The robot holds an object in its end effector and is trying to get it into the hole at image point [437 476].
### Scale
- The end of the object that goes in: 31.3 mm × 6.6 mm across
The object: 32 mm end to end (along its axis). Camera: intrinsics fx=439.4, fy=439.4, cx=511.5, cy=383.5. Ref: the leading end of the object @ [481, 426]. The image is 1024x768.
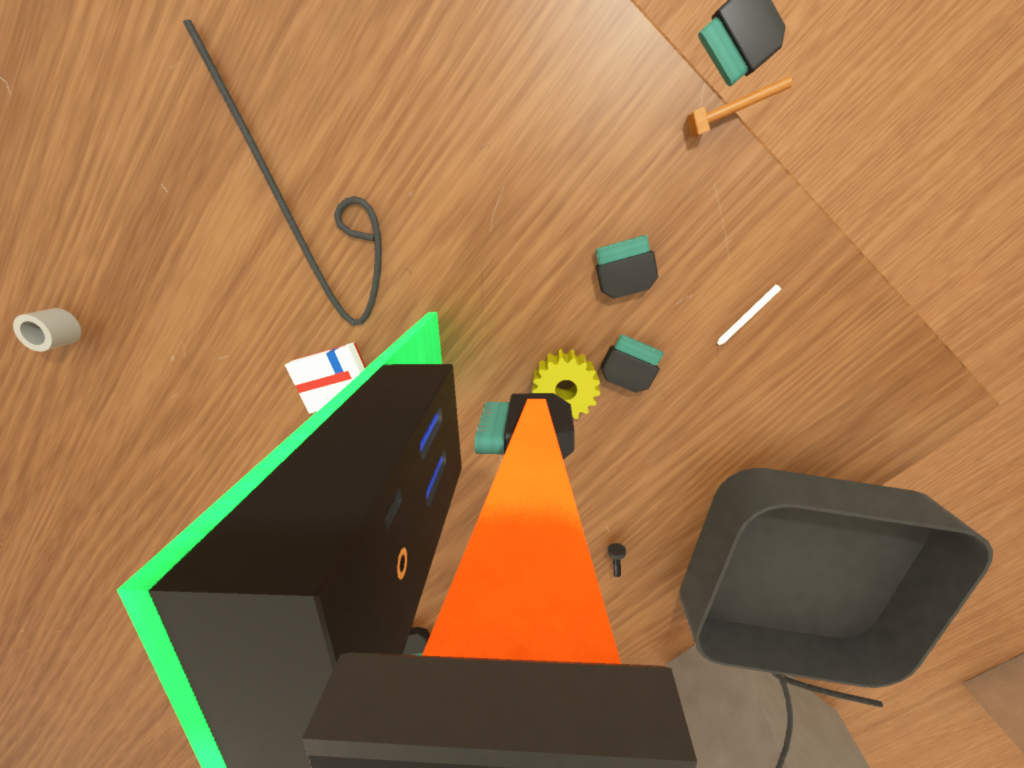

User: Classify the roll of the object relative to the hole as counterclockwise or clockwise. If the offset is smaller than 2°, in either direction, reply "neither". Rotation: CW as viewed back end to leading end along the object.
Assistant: neither
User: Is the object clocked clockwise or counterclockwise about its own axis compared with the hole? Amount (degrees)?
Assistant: 0°
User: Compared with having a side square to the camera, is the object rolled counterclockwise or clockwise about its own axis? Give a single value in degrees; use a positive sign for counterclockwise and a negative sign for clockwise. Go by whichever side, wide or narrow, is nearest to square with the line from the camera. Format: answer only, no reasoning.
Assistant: 27
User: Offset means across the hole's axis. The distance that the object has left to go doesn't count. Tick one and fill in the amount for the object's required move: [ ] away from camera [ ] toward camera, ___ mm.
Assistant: Away from camera, 11.9 mm
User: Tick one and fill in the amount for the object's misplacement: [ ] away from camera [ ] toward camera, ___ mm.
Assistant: Toward camera, 11.9 mm
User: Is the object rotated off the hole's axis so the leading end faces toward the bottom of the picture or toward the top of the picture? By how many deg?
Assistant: 0°
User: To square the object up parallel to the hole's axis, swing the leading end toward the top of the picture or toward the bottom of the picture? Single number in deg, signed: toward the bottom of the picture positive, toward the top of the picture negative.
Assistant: 0
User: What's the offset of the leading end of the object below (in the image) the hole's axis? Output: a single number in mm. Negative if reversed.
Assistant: -18.0
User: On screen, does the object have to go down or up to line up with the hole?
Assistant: Down
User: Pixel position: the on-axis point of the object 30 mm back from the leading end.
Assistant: [567, 426]
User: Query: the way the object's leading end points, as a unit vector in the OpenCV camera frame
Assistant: [-1.00, 0.00, 0.07]
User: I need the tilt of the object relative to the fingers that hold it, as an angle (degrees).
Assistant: 90°
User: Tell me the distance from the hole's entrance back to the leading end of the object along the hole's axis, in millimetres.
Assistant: 17.9 mm
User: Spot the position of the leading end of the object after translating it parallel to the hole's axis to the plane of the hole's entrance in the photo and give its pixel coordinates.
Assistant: [430, 425]
